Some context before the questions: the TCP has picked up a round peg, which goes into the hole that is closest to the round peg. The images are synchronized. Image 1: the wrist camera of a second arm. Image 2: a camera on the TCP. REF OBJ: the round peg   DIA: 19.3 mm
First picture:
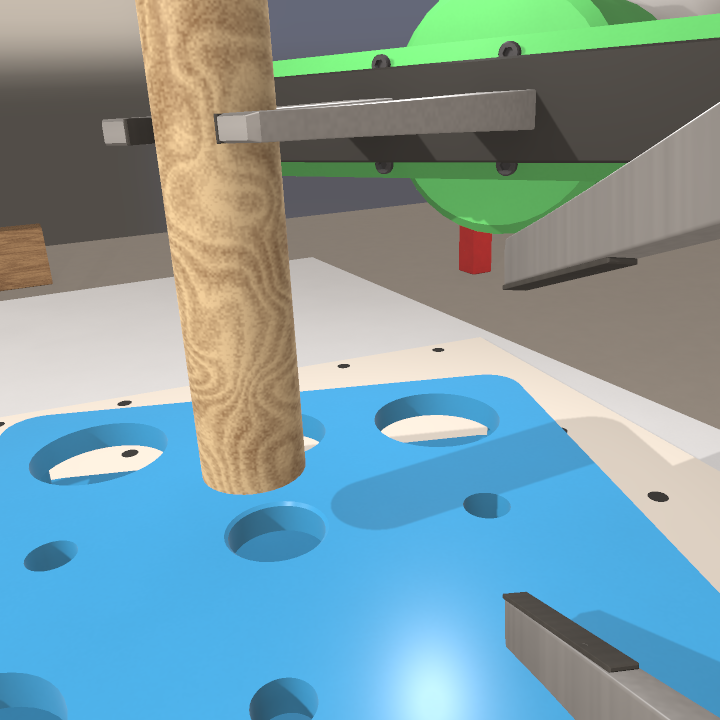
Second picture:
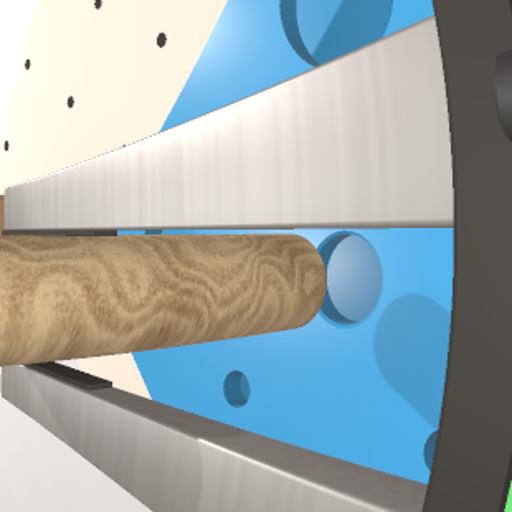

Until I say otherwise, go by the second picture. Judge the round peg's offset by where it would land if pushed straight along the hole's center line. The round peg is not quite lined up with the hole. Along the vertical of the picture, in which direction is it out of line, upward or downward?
Upward
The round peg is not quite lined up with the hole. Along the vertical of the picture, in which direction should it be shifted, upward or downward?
Downward
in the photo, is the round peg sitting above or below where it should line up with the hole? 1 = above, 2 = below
1
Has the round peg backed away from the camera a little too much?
Yes
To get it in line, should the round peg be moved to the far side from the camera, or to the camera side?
To the camera side, 4 mm.
